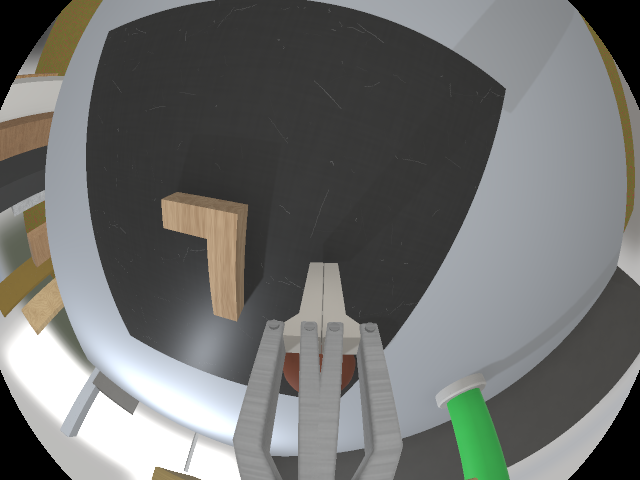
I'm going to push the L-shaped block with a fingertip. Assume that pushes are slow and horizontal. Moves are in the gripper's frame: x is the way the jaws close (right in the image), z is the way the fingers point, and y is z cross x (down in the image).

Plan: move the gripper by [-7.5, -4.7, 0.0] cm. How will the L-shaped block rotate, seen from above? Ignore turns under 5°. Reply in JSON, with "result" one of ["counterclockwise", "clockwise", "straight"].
{"result": "counterclockwise"}

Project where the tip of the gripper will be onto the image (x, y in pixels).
[204, 201]

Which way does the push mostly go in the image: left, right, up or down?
left
